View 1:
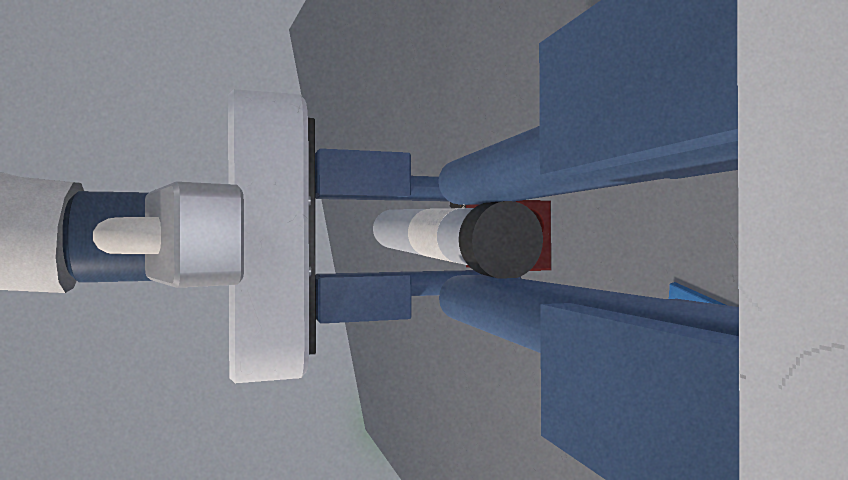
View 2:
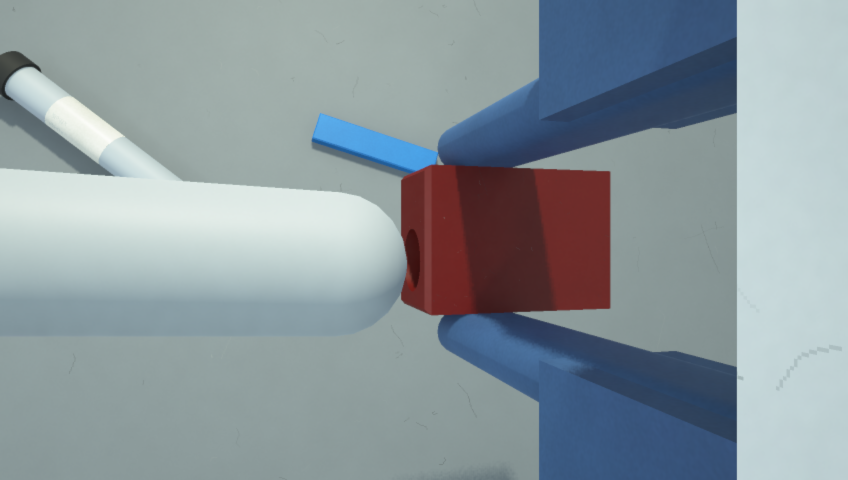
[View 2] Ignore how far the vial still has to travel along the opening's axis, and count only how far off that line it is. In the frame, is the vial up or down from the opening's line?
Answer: It's down from the line in the frame.
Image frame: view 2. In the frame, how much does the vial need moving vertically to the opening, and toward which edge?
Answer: 1.1 mm, toward the top edge
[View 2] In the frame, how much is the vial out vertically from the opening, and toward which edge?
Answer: 1.1 mm, toward the bottom edge
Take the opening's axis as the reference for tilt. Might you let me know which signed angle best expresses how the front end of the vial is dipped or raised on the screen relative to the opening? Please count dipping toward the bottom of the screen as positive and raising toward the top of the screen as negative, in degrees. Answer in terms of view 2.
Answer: +3°
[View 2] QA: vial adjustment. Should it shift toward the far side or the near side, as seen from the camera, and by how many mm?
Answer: Far side, 88.6 mm
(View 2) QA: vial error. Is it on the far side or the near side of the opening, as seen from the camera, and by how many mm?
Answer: Near side, 88.6 mm
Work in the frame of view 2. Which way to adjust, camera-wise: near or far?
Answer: Far.
